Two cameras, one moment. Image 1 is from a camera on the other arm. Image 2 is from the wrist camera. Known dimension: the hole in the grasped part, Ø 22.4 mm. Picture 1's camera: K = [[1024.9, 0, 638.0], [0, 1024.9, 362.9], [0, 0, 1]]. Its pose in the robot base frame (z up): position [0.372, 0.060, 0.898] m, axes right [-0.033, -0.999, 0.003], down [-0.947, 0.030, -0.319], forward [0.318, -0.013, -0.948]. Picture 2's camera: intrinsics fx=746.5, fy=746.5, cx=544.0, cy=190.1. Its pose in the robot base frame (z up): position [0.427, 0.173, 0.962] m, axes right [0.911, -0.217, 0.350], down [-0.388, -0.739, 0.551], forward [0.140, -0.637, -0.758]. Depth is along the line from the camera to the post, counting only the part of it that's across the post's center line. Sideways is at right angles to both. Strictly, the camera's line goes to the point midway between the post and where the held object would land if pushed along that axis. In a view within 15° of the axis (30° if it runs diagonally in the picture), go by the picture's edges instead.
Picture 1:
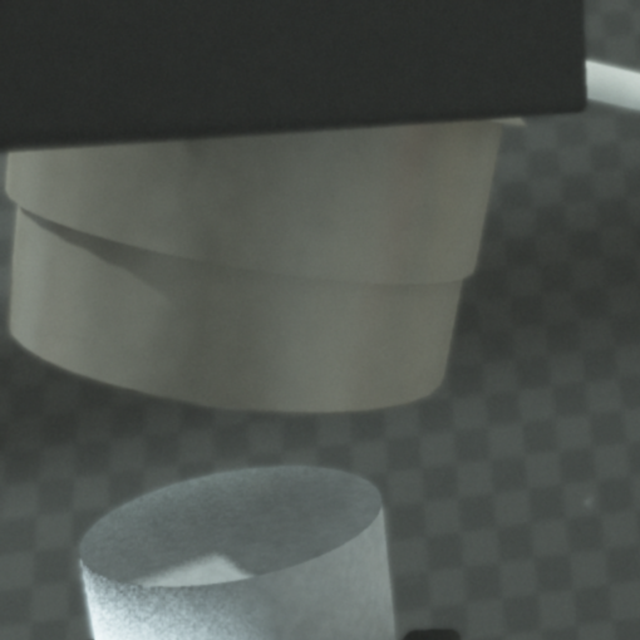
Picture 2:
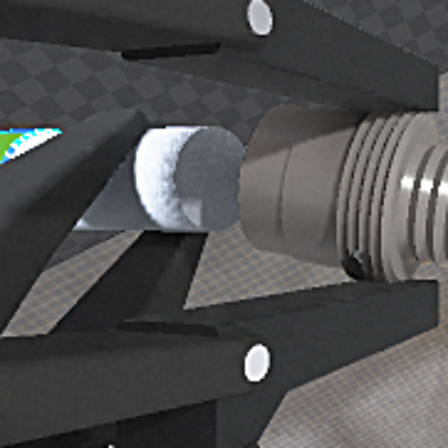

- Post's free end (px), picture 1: (237, 518)
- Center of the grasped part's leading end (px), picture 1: (242, 345)
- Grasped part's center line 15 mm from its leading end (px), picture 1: (270, 148)
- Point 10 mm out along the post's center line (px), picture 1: (219, 396)
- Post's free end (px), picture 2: (216, 178)
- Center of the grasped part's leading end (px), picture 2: (277, 178)
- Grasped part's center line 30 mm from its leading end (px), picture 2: (416, 200)
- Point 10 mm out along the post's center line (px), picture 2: (255, 178)
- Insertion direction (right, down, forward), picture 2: [-0.95, 0.01, 0.31]
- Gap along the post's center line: 0.0135 m
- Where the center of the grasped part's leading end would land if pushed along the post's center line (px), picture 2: (223, 179)
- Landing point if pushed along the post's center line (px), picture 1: (264, 508)
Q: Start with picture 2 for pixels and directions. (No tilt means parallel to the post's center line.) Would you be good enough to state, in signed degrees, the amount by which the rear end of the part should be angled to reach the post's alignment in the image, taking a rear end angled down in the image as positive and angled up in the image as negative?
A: -9°
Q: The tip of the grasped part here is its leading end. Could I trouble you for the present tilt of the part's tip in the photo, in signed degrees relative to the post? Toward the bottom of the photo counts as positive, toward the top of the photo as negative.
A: -9°
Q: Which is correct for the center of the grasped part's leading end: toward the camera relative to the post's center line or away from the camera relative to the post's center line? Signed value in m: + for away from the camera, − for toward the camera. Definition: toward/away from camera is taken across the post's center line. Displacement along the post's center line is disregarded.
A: +0.0023
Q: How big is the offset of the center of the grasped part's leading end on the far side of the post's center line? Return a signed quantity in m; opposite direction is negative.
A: +0.0023
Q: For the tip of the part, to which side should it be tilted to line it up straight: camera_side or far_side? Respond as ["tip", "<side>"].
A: ["tip", "far_side"]
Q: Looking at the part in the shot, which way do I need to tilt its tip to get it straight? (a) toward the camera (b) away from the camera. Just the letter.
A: b
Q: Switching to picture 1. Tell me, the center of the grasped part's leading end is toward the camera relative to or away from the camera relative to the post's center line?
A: Away
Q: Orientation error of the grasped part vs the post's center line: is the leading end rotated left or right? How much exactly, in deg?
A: Left, 14 degrees
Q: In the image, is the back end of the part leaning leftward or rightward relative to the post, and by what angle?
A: Rightward, 14°
